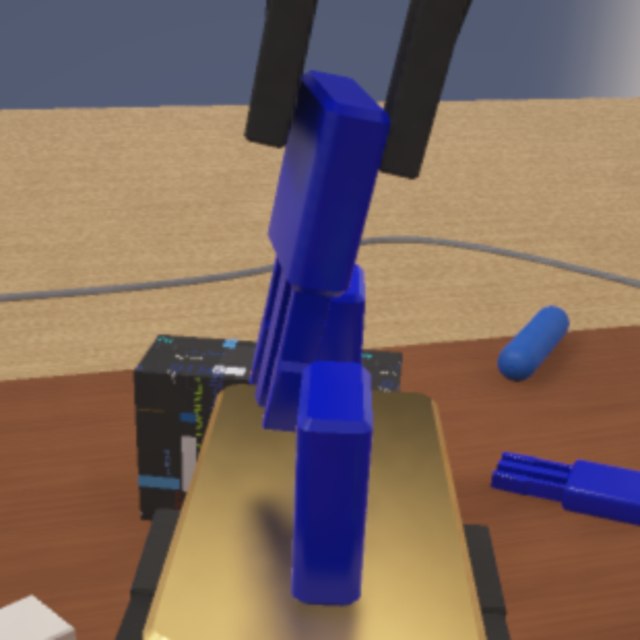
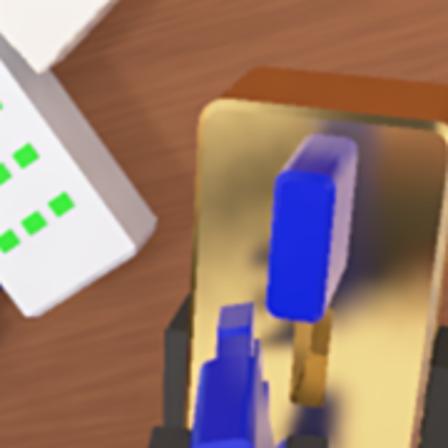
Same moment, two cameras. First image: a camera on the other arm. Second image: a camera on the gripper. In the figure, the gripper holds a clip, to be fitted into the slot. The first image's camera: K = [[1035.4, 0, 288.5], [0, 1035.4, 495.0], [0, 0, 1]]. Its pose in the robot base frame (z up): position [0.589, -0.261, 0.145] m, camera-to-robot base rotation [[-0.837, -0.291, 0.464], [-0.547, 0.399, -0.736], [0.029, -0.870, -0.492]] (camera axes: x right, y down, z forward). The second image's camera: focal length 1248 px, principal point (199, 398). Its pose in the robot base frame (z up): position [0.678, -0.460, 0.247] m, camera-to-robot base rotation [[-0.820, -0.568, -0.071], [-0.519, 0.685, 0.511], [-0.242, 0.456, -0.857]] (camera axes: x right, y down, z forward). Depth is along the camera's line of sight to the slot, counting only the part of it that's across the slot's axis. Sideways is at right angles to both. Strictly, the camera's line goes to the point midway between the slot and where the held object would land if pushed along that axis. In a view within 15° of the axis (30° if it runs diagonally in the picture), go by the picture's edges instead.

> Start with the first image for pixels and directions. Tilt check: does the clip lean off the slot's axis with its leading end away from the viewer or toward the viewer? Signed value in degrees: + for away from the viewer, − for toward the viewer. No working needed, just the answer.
+5
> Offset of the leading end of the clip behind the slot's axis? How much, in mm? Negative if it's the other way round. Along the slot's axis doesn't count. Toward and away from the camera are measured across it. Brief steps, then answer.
The first image: leading end at (272, 405), slot at (329, 478)
The second image: leading end at (245, 348), slot at (310, 356)
Let g be the gap along the axis, d the offset away from the first image's camera, and s the offset to the right in the first image
s ≈ -8.5 mm
In the first image it looks 10.0 mm out along the axis: 0.9 g + 0.43 d + 0.01 s = 10.0
In the second image it looks 2.7 mm out along the axis: 0.41 g - 0.87 d - 0.27 s = 2.7
Solving: g = 9.3 mm, d = 3.9 mm
=> +3.9
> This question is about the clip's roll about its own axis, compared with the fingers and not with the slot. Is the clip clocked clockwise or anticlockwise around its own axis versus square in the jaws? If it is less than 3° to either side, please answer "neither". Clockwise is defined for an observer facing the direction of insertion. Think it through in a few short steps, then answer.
Across its leading end, its midline runs from (255, 403) to (290, 407)
Square in the fingers, that would run from (255, 401) to (290, 408)
So it's rolled about 13° anticlockwise
=> Anticlockwise
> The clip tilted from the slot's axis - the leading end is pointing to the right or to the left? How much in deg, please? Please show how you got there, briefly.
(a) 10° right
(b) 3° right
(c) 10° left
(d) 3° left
Leading end at (272, 405)
30 mm back along its center line: (320, 198)
If it were straight, that would be at (278, 188)
The difference has a component of 42.4 px to the right
At about 7.78 px/mm, that's 42.4 / 7.78 = 5.4 mm
Its rear end leans asin(5.4 / 30) = 10° that way, so its leading end points to the left
=> c
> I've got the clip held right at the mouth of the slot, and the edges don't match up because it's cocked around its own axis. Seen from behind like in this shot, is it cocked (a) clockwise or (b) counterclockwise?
b
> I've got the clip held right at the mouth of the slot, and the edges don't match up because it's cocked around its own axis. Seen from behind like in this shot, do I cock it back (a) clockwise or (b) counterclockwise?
a
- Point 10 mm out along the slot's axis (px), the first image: (333, 413)
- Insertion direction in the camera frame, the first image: [-0.03, 0.89, 0.45]
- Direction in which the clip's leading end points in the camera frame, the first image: [-0.21, 0.83, 0.51]
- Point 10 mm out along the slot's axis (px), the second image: (299, 382)
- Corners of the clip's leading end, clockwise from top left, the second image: (219, 306), (253, 301), (270, 389), (237, 393)
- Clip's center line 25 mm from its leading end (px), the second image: (239, 436)
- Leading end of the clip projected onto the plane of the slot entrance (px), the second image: (257, 325)
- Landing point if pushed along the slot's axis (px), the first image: (271, 464)
